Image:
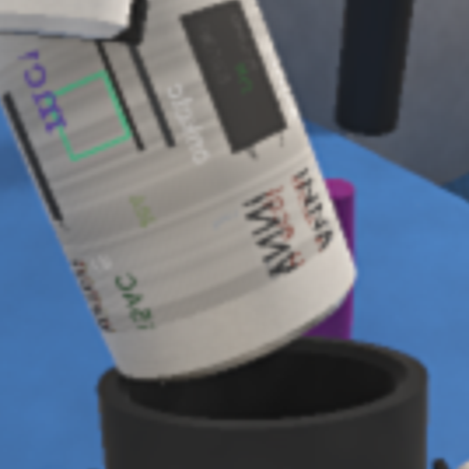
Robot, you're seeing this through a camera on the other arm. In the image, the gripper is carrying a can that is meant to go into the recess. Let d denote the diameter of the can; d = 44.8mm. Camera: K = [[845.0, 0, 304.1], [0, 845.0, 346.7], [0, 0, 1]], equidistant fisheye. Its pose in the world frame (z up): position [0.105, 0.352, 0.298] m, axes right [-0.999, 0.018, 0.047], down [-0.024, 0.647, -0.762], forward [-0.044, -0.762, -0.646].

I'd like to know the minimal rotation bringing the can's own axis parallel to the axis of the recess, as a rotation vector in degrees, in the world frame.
[6, -17, -9]
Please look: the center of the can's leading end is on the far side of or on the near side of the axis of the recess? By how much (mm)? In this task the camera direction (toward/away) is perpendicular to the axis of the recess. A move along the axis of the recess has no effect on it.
Can't tell exactly from this view: somewhere between 2.0 mm to the far side and 11.0 mm to the far side. I'd look again from closer, or from another side.
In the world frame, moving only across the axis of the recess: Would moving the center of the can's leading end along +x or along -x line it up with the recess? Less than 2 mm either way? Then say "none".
-x
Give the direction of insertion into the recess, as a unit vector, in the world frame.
[-0.06, 0.44, -0.89]
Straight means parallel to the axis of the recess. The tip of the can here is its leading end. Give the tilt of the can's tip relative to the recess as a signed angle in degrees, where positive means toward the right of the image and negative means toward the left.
+19°
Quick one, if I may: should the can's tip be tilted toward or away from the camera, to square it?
Toward
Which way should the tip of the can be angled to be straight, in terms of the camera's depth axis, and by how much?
Toward the camera, 6°
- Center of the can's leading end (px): (238, 323)
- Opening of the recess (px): (262, 373)
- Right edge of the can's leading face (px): (347, 282)
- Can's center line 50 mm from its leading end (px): (128, 53)
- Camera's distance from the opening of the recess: 14.6 cm
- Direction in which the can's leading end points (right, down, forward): [0.34, 0.88, 0.34]
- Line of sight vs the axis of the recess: 74 deg
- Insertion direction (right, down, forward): [0.02, 0.97, 0.24]
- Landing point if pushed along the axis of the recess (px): (239, 367)
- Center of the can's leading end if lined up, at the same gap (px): (260, 328)
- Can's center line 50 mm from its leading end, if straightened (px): (228, 34)
